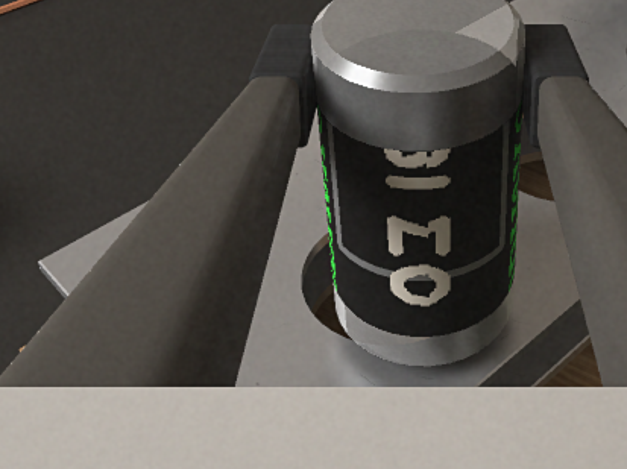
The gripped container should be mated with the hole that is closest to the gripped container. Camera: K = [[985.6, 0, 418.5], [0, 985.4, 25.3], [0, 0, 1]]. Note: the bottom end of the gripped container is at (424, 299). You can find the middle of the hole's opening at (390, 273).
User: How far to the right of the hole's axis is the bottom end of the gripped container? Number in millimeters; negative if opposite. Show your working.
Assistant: Lower end at (424, 299), hole at (390, 273)
Gap along the axis ≈ 2.6 mm
Pushed straight in, it lands at (424, 308)
Its miss has a component of 32.1 px to the right
Scale that way ≈ 4.66 px/mm
Offset = 32.1 / 4.66 = 6.9 mm
Final answer: 6.9

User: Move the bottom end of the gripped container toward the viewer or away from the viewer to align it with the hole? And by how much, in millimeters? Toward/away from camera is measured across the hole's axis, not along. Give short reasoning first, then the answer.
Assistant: Lower end at (424, 299), hole at (390, 273)
Gap along the axis ≈ 2.6 mm
Pushed straight in, it lands at (424, 308)
Its miss has a component of 36.4 px toward the viewer
Scale that way ≈ 3.54 px/mm
Offset = 36.4 / 3.54 = 10.3 mm
Final answer: Away, 10.3 mm

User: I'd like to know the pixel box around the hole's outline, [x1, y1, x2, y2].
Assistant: [301, 211, 479, 344]

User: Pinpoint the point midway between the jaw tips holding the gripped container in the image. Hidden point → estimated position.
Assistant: (419, 57)

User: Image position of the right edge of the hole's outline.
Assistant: (480, 269)

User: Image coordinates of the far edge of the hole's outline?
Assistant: (389, 211)

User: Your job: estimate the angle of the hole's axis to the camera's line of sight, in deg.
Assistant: 44°

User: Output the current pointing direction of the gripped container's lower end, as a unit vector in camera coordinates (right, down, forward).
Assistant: [0.02, 0.85, 0.53]

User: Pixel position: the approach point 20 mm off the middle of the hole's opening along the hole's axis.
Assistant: (387, 204)

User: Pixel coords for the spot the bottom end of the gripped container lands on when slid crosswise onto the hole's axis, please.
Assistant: (390, 264)

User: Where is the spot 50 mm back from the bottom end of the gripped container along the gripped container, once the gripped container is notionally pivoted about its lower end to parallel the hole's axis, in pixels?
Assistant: (419, 107)
